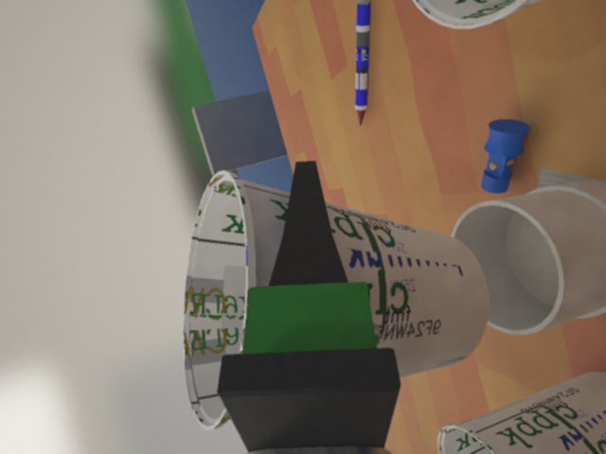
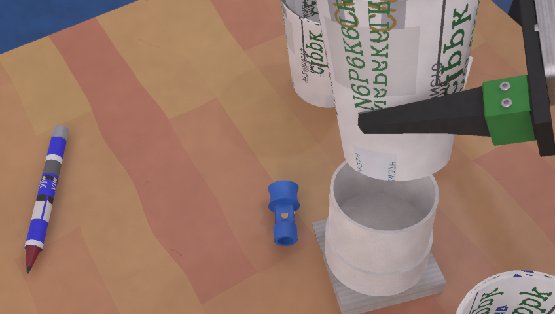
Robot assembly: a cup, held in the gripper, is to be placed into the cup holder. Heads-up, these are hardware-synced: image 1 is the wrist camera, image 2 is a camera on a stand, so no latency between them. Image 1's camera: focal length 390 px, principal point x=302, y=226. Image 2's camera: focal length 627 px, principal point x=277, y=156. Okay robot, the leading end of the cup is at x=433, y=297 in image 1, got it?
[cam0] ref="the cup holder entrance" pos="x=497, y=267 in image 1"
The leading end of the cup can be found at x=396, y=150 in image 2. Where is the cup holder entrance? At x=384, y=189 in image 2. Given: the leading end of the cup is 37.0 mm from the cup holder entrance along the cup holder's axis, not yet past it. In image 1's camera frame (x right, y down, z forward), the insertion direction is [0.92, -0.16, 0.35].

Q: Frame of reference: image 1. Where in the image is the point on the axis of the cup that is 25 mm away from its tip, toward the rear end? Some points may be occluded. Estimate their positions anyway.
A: x=385, y=296
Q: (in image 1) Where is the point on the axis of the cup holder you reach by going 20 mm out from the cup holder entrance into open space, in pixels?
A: x=463, y=276
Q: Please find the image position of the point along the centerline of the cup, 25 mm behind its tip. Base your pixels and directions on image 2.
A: x=396, y=107
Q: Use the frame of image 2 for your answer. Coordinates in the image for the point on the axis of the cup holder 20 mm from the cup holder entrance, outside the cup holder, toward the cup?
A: x=386, y=165
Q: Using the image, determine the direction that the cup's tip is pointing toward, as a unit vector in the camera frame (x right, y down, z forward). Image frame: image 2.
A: [0.10, 0.84, 0.54]
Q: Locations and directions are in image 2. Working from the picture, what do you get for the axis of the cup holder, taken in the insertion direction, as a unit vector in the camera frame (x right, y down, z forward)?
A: [0.04, 0.67, 0.74]
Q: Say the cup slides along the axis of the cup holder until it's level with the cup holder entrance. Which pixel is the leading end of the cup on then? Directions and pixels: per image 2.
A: x=390, y=195
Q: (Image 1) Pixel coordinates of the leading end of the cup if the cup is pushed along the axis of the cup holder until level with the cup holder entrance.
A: x=498, y=279
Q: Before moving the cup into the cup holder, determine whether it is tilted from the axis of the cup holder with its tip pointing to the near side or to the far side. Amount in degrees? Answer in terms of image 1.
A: 9.6 degrees to the far side
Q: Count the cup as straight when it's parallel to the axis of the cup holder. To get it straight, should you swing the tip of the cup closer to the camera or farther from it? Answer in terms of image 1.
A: closer
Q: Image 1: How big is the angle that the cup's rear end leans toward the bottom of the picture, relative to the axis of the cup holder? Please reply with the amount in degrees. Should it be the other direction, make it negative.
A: -12.0
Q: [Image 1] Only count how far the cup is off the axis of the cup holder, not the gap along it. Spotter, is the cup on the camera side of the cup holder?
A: No
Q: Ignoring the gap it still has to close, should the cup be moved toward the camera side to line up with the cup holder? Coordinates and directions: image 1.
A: Yes
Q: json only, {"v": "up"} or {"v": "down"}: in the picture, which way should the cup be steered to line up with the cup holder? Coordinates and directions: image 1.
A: {"v": "up"}
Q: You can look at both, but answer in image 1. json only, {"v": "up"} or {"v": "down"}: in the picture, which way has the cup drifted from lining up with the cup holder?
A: {"v": "down"}
